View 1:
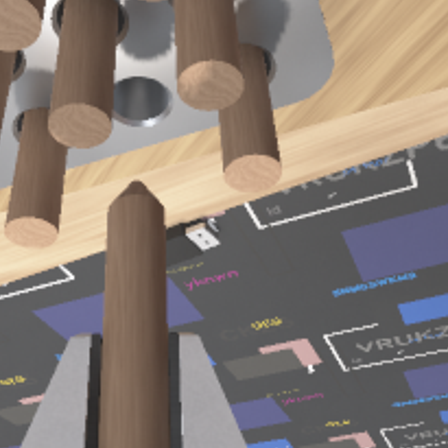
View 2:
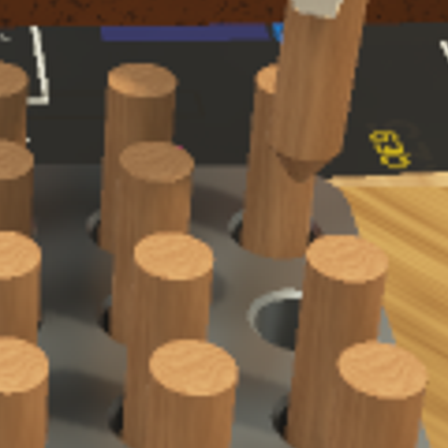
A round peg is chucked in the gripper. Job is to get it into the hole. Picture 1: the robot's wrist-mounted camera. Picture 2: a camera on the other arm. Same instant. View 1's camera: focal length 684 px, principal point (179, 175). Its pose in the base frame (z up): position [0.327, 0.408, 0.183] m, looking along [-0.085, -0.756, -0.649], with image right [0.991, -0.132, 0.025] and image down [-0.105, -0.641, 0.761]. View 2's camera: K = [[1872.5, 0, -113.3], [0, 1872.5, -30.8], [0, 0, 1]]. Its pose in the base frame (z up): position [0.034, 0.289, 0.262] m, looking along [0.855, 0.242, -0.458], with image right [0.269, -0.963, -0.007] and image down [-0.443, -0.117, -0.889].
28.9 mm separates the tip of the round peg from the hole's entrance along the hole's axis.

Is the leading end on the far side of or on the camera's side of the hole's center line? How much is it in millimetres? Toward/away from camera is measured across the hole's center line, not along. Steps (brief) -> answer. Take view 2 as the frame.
View 2: leading end at (298, 177), hole at (298, 320)
View 1: leading end at (136, 184), hole at (139, 102)
Let g be the gap along the axis, d the offset away from view 2's camera, and s the offset to the right in view 2
s ≈ -2.7 mm
In view 2 it looks 23.3 mm out along the axis: 0.8 g + 0.6 d = 23.3
In view 1 it looks -0.1 mm across the axis (right is positive): 0.98 d + 0.21 s = -0.1
Solving: g = 28.8 mm, d = 0.5 mm
=> Far side, 0.5 mm

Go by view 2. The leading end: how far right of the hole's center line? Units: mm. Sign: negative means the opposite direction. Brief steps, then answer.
Leading end at (298, 177), hole at (298, 320)
Gap along the axis ≈ 28.9 mm
Pushed straight in, it lands at (283, 316)
Its miss has a component of 16.0 px left
Scale that way ≈ 5.9 px/mm
Offset = 16.0 / 5.9 = 2.7 mm
=> -2.7
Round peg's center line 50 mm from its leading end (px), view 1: (134, 412)
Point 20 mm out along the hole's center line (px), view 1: (137, 162)
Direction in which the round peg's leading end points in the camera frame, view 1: [-0.03, -0.79, 0.62]
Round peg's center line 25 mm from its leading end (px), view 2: (319, 48)
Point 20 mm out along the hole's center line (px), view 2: (309, 225)
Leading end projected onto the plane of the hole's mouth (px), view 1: (138, 94)
